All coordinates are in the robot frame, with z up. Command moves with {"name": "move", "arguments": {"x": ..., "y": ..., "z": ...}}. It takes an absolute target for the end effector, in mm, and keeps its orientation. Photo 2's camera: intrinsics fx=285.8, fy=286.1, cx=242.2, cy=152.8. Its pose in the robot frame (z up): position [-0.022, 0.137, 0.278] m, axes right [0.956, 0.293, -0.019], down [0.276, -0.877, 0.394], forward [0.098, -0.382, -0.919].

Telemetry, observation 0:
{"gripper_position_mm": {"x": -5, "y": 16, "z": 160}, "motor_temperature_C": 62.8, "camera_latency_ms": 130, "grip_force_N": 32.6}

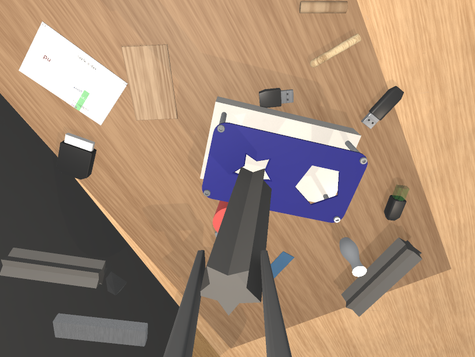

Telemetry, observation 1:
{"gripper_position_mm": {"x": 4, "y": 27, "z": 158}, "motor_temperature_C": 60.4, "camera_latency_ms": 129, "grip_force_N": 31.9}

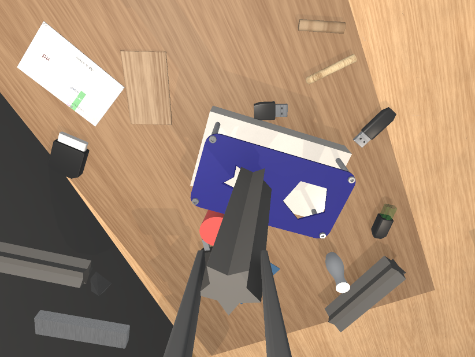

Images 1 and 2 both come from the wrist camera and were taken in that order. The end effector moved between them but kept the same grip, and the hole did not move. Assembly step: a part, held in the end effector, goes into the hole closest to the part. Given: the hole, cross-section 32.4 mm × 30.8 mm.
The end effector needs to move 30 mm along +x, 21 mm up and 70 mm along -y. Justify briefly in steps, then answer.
Now at {"x": 4, "y": 27, "z": 158}
Move by {"x": 30, "y": -70, "z": 21}
x: 4 + 30 = 34
y: 27 - 70 = -43
z: 158 + 21 = 179
Answer: {"name": "move", "arguments": {"x": 34, "y": -43, "z": 179}}
